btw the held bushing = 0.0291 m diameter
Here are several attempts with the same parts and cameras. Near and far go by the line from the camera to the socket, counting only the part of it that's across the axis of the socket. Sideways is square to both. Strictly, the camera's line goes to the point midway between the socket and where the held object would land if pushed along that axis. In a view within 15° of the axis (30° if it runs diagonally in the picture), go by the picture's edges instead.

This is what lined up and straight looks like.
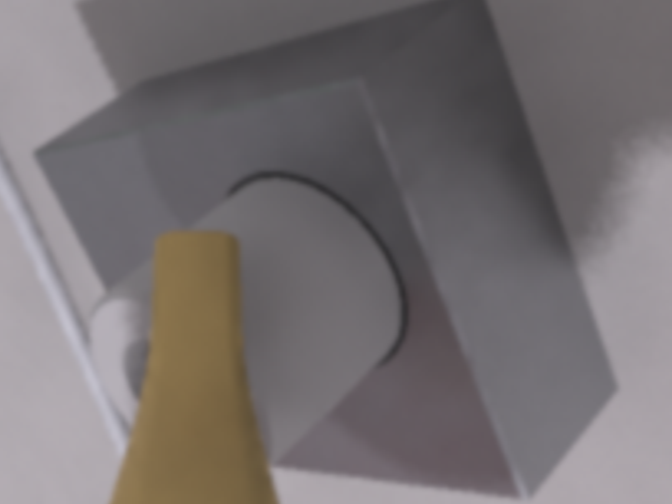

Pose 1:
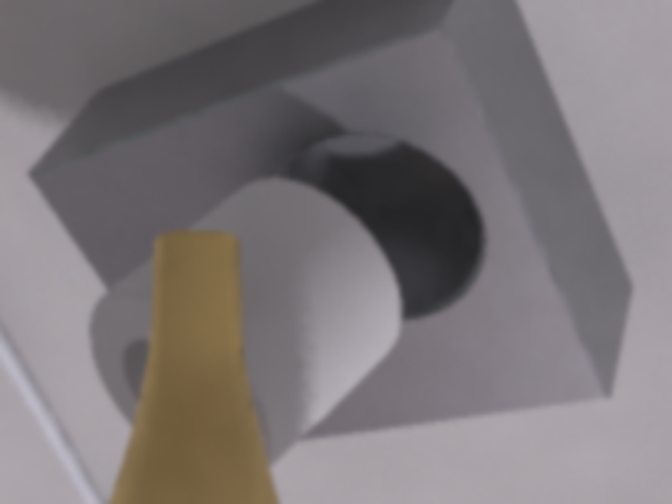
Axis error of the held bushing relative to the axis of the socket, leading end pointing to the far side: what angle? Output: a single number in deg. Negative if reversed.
-7
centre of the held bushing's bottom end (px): (308, 276)

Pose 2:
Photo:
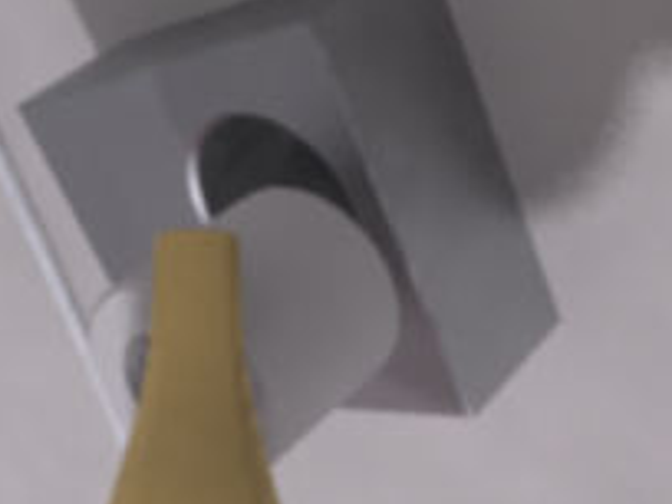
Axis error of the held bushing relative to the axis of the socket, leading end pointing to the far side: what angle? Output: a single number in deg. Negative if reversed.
5
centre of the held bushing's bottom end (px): (305, 288)

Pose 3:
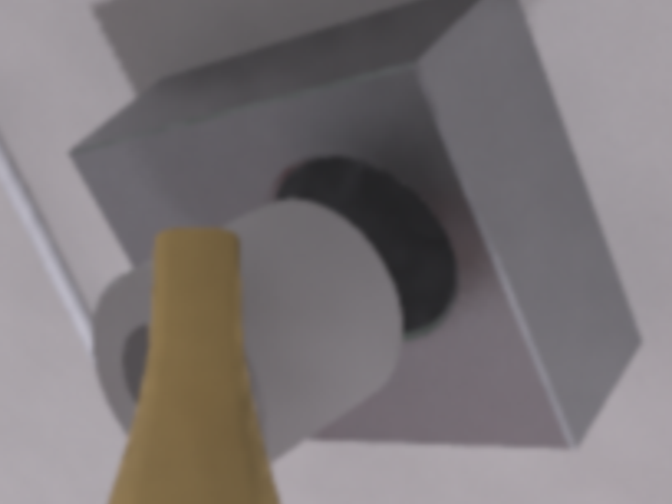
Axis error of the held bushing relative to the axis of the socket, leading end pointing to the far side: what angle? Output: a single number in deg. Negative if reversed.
6
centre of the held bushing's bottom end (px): (312, 304)

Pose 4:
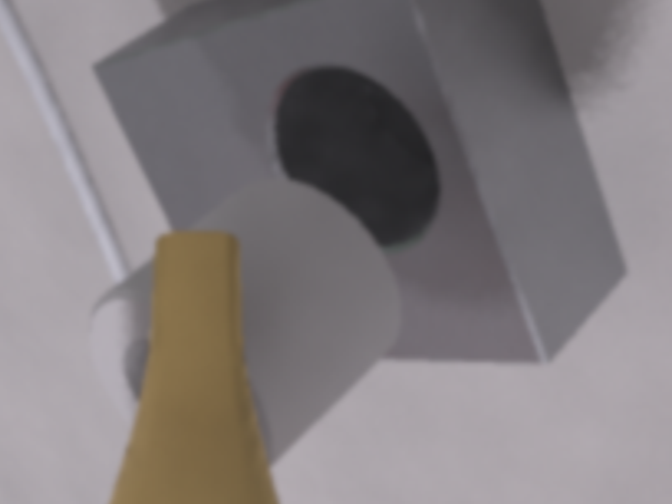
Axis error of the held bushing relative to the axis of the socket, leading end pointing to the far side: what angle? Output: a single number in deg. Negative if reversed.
0
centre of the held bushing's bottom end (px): (308, 276)

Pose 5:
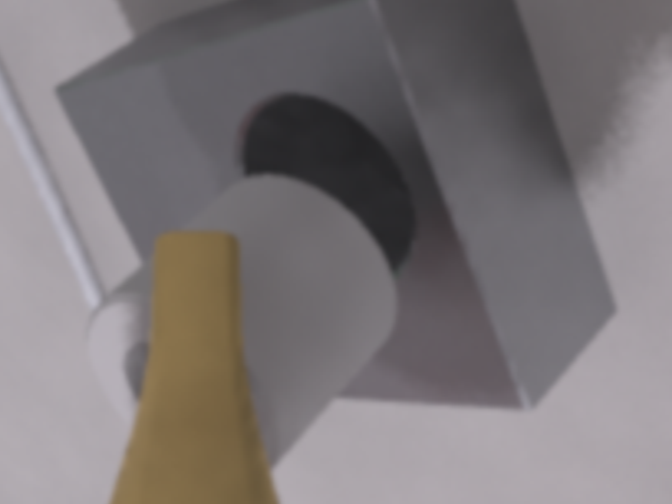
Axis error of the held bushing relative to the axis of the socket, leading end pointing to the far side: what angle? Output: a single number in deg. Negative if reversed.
2
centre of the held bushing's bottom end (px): (300, 271)
